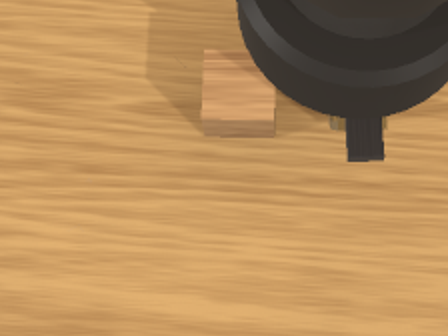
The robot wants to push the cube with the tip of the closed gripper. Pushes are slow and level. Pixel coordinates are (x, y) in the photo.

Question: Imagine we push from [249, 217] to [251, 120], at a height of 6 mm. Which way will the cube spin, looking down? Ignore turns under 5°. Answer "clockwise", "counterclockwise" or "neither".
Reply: counterclockwise
